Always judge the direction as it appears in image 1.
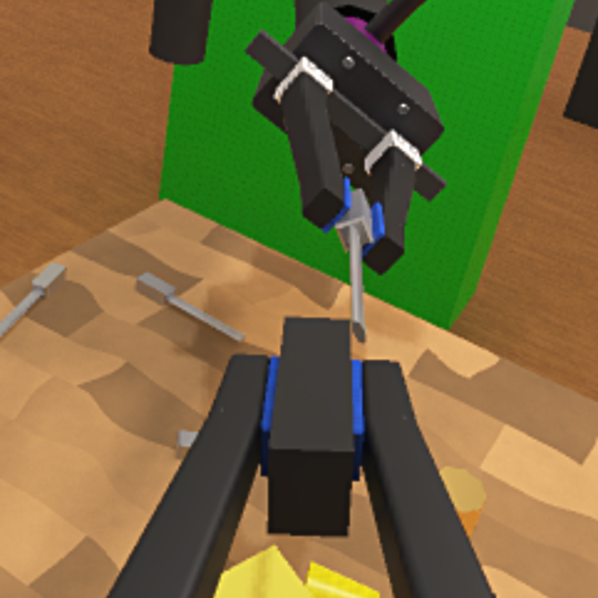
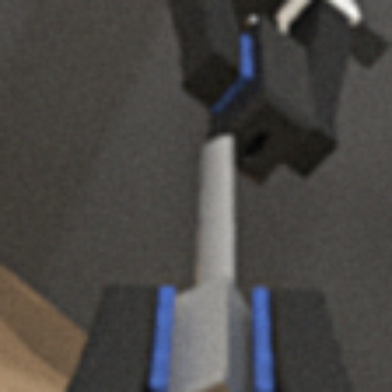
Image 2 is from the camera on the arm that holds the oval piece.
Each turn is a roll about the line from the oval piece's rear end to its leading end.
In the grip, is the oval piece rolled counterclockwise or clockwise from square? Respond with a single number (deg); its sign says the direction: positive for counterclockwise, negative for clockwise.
-28.8
